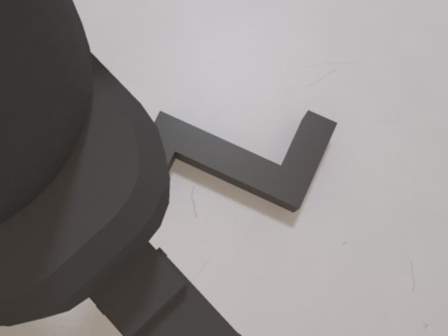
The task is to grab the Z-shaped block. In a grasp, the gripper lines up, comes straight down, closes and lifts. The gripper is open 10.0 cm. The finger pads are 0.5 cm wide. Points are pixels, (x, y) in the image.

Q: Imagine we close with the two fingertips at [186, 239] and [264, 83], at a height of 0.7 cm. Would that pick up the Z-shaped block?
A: Yes
